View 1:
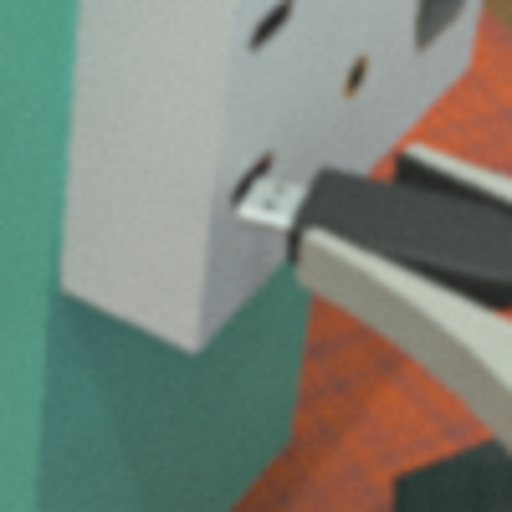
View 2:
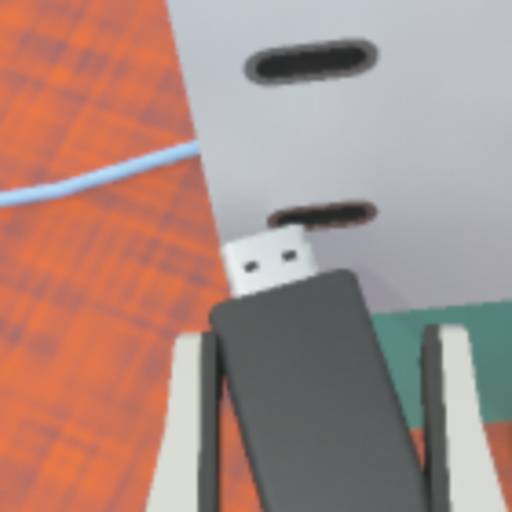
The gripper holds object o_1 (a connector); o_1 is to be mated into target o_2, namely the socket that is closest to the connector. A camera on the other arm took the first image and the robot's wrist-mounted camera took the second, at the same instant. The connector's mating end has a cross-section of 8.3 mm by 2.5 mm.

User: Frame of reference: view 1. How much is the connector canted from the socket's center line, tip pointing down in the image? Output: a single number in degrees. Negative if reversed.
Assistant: 10
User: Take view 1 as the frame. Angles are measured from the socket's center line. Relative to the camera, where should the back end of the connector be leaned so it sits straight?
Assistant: Toward the camera
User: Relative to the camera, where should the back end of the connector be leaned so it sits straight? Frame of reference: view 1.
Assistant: Toward the camera
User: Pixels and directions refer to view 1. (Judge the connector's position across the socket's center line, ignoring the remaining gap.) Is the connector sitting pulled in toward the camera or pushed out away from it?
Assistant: Pulled in toward the camera, 5.4 mm.
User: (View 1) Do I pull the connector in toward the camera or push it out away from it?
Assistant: Push it out away from the camera, 5.4 mm.
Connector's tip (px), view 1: (247, 199)
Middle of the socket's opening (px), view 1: (251, 178)
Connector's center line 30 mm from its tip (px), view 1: (491, 260)
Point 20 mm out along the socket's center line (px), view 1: (395, 241)
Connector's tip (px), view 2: (261, 239)
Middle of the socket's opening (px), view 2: (321, 216)
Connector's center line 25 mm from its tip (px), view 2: (337, 478)
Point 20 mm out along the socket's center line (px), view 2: (340, 413)
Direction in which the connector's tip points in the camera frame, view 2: [-0.23, -0.88, 0.42]
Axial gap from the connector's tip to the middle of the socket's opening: 2.6 mm
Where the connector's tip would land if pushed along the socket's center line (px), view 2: (260, 214)
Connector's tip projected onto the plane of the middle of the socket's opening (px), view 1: (229, 191)
